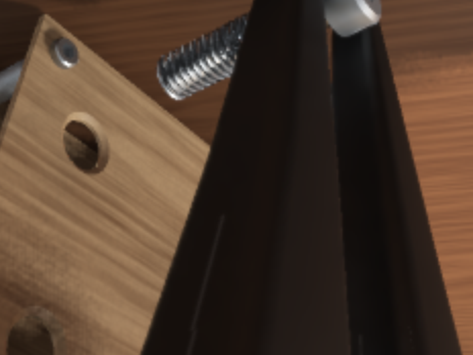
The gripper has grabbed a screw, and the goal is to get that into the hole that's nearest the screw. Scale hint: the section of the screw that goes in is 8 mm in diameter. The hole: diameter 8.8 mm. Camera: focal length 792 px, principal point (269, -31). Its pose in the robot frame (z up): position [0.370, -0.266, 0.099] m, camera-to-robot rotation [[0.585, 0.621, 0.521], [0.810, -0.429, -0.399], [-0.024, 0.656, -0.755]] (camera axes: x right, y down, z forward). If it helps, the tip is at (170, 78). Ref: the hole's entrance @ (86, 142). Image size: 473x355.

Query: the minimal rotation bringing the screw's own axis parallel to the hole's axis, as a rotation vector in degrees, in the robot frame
[4, 0, 3]
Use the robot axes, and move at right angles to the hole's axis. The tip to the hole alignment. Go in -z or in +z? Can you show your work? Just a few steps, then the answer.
Move down in the image ≈ 3.4 mm, along [0.77, 0.00, 0.64]
Move away from the camera ≈ -4.0 mm, along [0.64, 0.00, -0.77]
z: 3.4 × 0.64 + -4.0 × -0.77 = 5.3 mm
=> +z
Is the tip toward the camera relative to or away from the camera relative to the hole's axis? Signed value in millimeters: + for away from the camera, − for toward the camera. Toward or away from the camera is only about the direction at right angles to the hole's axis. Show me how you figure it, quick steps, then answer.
Tip at (170, 78), hole at (86, 142)
Gap along the axis ≈ 17.7 mm
Pushed straight in, it lands at (92, 117)
Its miss has a component of 15.8 px away from the camera
Scale that way ≈ 3.95 px/mm
Offset = 15.8 / 3.95 = 4.0 mm
=> 4.0
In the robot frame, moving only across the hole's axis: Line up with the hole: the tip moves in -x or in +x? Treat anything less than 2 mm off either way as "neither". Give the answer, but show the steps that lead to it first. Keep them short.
Move down in the image ≈ 3.4 mm, along [0.77, 0.00, 0.64]
Move away from the camera ≈ -4.0 mm, along [0.64, 0.00, -0.77]
x: 3.4 × 0.77 + -4.0 × 0.64 = 0.1 mm
=> neither
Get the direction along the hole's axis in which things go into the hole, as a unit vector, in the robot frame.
[0.00, -1.00, 0.00]
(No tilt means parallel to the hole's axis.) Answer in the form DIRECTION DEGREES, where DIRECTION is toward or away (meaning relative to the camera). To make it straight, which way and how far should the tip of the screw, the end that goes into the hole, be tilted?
away 4
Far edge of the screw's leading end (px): (180, 73)
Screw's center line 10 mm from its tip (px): (220, 53)
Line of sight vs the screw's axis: 61°
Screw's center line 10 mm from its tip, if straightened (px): (218, 54)
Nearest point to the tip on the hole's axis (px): (166, 104)
